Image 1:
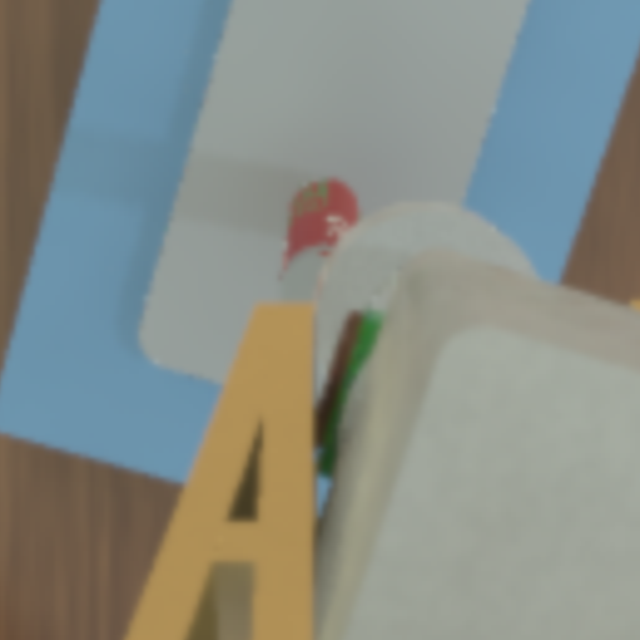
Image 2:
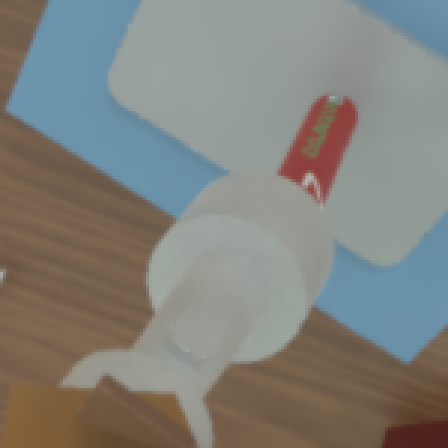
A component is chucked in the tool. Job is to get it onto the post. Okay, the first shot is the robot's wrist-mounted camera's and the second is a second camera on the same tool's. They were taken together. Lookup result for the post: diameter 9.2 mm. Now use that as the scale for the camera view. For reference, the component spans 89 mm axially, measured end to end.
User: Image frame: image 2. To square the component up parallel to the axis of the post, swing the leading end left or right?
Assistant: left
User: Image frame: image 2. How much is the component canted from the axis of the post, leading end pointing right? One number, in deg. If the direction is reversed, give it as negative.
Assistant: 5.0
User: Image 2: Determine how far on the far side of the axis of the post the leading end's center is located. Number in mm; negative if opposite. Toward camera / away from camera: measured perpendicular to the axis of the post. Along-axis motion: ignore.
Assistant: -9.3
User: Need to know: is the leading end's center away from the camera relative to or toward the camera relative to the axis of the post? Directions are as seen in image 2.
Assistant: toward
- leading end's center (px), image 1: [422, 308]
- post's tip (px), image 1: [323, 295]
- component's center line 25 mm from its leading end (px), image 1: [442, 349]
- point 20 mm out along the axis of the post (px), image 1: [323, 342]
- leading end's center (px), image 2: [256, 245]
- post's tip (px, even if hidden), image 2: [263, 267]
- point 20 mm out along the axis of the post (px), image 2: [229, 342]
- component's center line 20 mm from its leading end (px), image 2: [204, 320]
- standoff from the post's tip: 10.5 mm
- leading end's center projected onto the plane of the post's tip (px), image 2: [274, 208]
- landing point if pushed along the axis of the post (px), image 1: [416, 285]
